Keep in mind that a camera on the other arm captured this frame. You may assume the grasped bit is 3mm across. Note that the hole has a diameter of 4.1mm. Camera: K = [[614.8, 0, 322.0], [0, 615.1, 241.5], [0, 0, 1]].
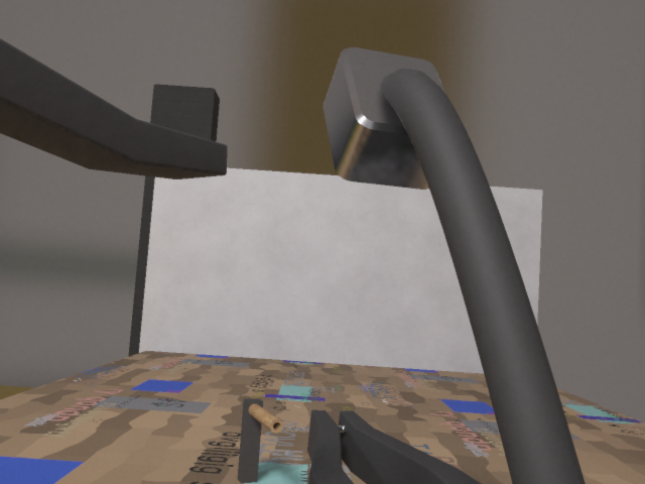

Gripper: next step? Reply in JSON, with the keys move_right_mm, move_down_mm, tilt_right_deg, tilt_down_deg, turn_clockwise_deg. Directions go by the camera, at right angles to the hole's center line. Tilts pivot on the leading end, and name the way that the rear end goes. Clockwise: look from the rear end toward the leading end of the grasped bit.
{"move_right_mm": -3.7, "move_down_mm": -1.0, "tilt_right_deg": -15, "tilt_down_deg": 11, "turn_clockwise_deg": 0}
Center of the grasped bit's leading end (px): (286, 429)
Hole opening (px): (276, 426)
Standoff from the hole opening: 4.5 mm
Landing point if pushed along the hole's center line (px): (283, 427)
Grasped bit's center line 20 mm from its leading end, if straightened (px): (299, 438)
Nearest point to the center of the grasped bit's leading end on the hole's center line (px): (279, 428)
